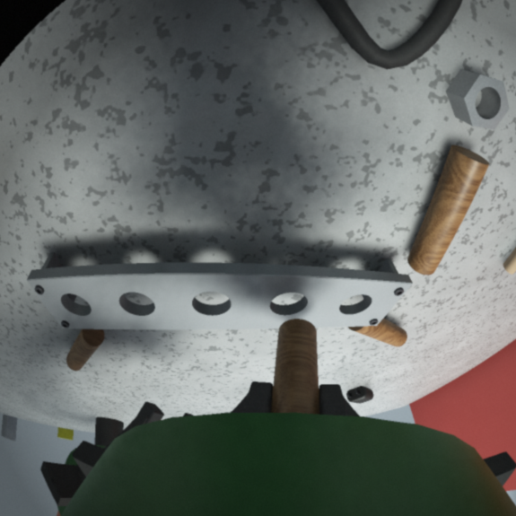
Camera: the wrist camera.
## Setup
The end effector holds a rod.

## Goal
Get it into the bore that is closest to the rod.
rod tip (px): [297, 332]
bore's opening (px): [288, 304]
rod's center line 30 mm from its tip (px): [295, 398]
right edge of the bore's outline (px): [307, 301]
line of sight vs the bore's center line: 55 deg
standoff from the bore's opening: 10.8 mm
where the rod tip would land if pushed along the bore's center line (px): [293, 310]
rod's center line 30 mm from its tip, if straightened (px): [311, 404]

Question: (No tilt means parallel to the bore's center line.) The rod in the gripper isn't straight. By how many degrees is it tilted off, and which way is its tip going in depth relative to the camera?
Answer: 15°, tip away from the camera

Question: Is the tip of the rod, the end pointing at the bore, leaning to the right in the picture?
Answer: Yes

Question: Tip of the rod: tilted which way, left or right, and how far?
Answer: 9° to the right

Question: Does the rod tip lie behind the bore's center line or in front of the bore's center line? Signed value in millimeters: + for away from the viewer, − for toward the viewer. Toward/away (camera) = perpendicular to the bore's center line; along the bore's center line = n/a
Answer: 5.1
